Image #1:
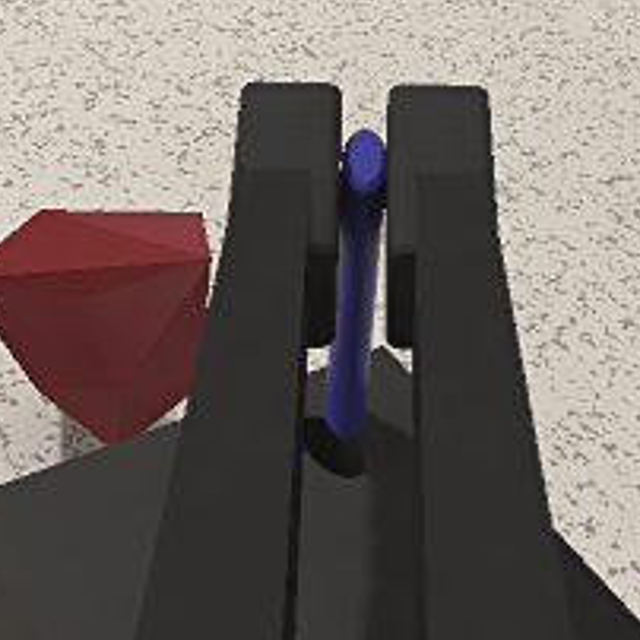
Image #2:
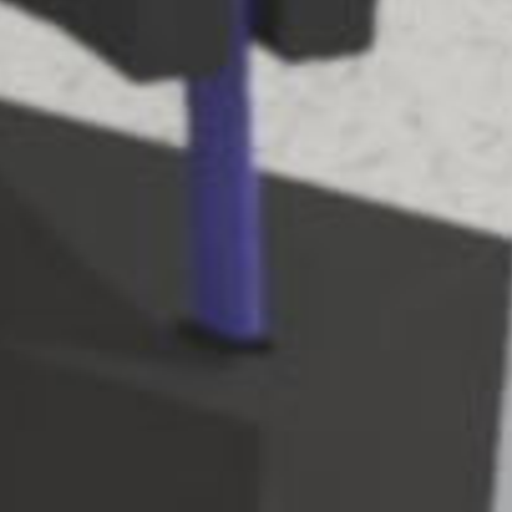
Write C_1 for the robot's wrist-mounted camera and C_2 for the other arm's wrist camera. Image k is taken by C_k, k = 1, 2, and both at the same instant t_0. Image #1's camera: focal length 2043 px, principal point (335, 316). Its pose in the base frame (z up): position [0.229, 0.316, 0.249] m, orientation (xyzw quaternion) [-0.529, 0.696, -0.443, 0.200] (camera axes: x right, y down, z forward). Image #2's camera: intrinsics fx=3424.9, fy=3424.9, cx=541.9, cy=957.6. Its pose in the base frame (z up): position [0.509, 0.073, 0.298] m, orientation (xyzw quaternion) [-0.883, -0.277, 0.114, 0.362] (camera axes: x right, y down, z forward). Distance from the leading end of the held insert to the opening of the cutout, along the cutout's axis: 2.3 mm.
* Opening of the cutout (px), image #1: (332, 446)
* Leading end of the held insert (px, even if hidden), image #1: (345, 410)
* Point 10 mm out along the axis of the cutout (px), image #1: (332, 362)
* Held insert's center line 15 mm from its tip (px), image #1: (354, 288)
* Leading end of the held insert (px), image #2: (226, 325)
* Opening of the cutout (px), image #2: (222, 337)
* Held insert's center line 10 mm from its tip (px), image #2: (221, 201)
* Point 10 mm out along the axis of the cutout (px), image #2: (227, 217)
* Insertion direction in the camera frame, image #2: [-0.09, 0.82, 0.56]
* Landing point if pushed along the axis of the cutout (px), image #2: (225, 352)
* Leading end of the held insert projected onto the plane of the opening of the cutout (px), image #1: (344, 428)
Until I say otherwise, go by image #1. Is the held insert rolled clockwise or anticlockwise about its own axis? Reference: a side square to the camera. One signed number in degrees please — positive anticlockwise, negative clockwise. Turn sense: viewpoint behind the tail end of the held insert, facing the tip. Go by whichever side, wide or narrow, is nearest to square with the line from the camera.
+2
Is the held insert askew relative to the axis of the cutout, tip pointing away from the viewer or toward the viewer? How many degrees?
Away, 4°
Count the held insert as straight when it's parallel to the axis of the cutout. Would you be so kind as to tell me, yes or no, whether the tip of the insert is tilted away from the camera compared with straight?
Yes
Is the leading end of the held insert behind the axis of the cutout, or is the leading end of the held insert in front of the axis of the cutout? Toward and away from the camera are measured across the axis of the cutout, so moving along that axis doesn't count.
Behind
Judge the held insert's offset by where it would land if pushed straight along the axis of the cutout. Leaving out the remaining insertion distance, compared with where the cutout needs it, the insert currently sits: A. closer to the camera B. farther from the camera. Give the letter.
B
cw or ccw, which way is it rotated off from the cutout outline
cw
